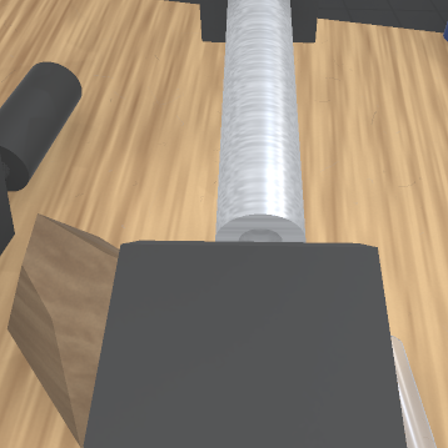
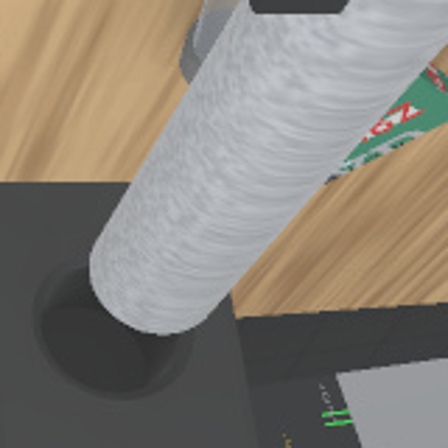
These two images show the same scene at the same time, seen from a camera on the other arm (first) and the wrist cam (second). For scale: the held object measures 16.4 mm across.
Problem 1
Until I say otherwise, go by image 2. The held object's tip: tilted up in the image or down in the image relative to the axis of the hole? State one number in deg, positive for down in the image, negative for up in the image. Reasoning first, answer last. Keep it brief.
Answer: Tip at (154, 274)
50 mm back along its center line: (315, 52)
If it were straight, that would be at (320, 52)
The difference has a component of 0.0 px up in the image
At about 9.32 px/mm, that's 0.0 / 9.32 = 0.0 mm
Its tail end leans asin(0.0 / 50) = 0° that way
Answer: 0

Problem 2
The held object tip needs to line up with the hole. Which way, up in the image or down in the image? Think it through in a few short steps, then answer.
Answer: Tip at (154, 274), hole at (112, 323)
Gap along the axis ≈ 14.1 mm
Pushed straight in, it lands at (122, 316)
Its miss has a component of 7.1 px up in the image
Scale that way ≈ 6.86 px/mm
Offset = 7.1 / 6.86 = 1.0 mm
Answer: down

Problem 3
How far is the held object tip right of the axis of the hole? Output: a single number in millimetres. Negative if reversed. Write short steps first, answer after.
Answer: Tip at (154, 274), hole at (112, 323)
Gap along the axis ≈ 14.1 mm
Pushed straight in, it lands at (122, 316)
Its miss has a component of 11.0 px right
Scale that way ≈ 7.33 px/mm
Offset = 11.0 / 7.33 = 1.5 mm
Answer: +1.5
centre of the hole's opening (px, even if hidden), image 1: (251, 309)
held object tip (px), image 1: (260, 241)
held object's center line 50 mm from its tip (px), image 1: (259, 64)
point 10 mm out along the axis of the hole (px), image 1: (251, 257)
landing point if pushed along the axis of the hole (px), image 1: (260, 312)

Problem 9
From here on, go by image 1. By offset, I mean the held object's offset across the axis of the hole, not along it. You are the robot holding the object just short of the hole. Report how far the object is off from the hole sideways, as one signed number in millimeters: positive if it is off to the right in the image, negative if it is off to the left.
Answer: +1.5 mm
